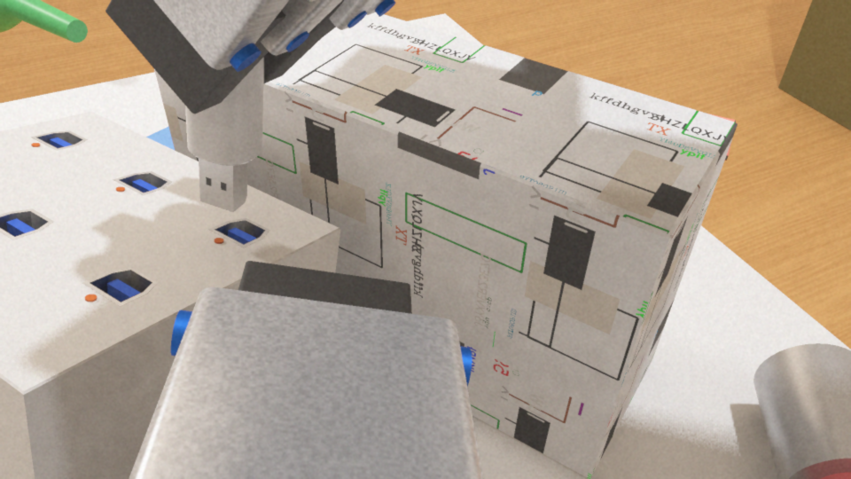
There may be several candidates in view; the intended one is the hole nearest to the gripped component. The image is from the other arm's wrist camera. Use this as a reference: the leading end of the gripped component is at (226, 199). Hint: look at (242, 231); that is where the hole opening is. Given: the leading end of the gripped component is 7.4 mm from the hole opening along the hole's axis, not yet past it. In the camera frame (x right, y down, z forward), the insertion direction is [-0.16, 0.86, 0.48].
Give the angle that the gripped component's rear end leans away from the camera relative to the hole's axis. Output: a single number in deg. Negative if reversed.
-5

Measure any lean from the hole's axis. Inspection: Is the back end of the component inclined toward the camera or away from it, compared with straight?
The back end is inclined 5° toward the camera.
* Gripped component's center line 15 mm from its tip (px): (225, 136)
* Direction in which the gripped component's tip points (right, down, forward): [-0.14, 0.82, 0.55]

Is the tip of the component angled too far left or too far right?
Too far right

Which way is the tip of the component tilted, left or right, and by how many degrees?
Right, 2 degrees

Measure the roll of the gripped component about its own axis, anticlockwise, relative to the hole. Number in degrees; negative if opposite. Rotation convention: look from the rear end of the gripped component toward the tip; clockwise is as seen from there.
13

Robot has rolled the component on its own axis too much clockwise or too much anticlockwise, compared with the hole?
anticlockwise
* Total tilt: 5°
